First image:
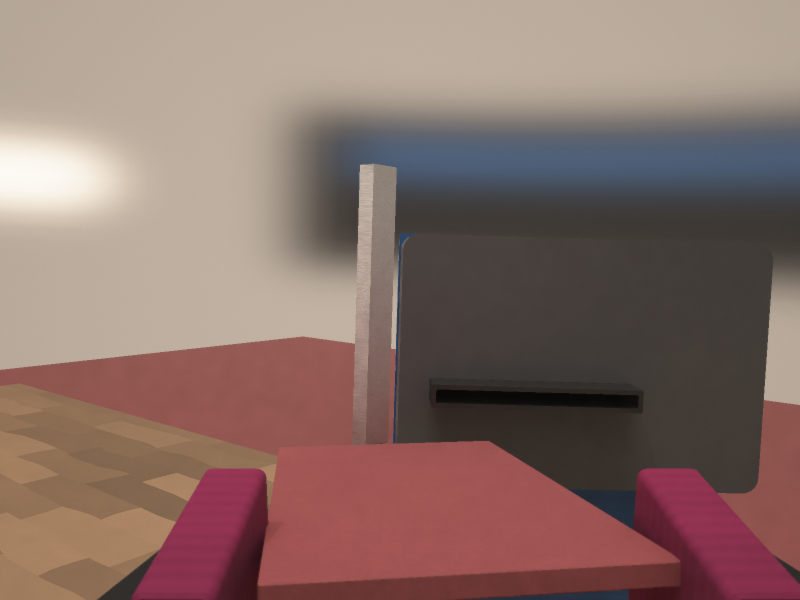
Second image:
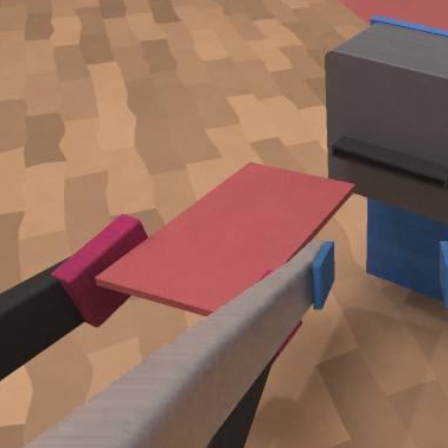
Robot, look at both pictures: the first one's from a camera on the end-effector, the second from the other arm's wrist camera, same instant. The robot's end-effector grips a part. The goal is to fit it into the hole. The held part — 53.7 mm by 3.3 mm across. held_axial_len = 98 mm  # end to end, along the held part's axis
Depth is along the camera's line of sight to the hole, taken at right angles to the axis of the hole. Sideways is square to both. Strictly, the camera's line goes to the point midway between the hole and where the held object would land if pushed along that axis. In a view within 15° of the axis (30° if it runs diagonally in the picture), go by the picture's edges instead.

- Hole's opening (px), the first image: (537, 399)
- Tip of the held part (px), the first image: (385, 450)
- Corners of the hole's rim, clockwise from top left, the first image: (436, 389), (639, 395), (638, 408), (435, 402)
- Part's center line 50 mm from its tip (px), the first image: (416, 495)
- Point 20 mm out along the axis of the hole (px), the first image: (554, 416)
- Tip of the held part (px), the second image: (301, 175)
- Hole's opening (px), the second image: (387, 167)
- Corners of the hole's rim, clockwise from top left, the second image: (334, 148), (444, 181), (443, 188), (334, 154)
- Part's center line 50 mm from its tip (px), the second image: (243, 228)
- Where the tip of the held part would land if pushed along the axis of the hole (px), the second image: (311, 167)
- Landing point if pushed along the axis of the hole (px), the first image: (386, 441)
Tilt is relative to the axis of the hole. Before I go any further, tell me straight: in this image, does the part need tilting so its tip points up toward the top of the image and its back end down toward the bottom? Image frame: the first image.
Yes
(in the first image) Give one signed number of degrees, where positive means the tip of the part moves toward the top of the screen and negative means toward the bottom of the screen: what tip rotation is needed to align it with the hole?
6
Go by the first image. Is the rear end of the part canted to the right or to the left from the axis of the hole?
Right
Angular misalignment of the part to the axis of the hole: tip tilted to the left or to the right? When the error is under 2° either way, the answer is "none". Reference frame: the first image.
Left
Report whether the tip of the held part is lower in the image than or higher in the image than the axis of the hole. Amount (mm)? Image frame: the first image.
Lower, 11 mm
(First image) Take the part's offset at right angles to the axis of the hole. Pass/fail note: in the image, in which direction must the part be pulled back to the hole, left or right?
Right
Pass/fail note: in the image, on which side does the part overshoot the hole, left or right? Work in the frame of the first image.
Left
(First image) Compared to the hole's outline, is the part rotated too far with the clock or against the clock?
against
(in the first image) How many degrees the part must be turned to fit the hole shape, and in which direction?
2° clockwise
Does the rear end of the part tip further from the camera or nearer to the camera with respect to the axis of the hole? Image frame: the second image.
Nearer
